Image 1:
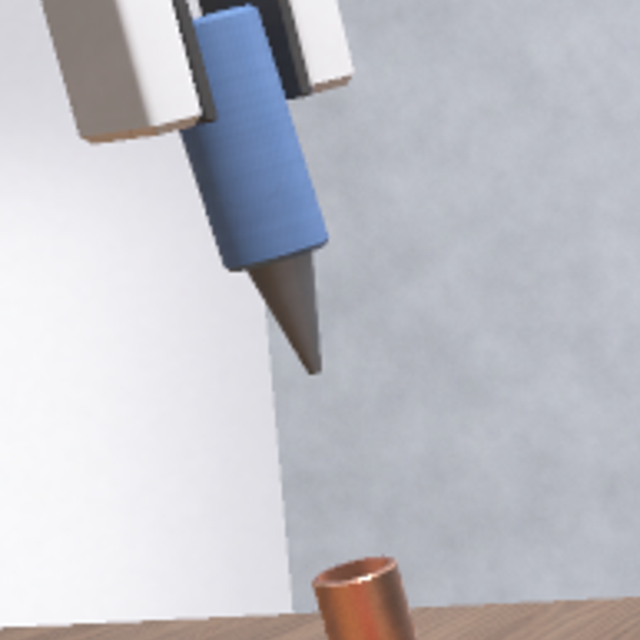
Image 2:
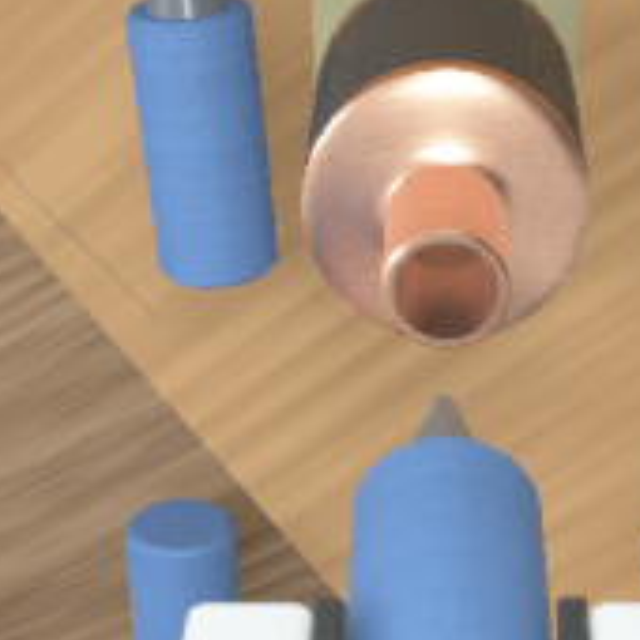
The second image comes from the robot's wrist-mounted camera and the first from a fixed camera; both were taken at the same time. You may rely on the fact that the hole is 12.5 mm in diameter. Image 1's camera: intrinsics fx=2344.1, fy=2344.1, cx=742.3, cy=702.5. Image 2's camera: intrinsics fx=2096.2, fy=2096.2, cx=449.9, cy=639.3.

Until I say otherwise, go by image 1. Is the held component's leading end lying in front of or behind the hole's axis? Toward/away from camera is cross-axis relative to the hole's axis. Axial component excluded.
in front

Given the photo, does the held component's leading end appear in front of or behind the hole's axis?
in front

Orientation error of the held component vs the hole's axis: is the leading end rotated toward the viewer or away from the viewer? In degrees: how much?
2.0° toward

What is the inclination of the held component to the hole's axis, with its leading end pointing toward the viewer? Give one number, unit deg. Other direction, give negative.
2.0
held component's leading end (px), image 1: (315, 373)
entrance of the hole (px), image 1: (353, 570)
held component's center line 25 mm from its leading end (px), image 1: (268, 227)
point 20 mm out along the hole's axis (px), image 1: (323, 460)
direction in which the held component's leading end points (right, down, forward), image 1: [0.26, 0.92, 0.30]
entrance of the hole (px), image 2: (446, 291)
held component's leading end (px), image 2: (443, 404)
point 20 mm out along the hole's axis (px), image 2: (446, 370)
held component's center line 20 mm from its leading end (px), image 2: (446, 514)
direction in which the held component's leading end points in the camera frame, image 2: [-0.01, -0.61, 0.79]
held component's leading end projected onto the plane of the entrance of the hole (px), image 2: (443, 260)
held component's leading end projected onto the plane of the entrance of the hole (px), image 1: (369, 569)
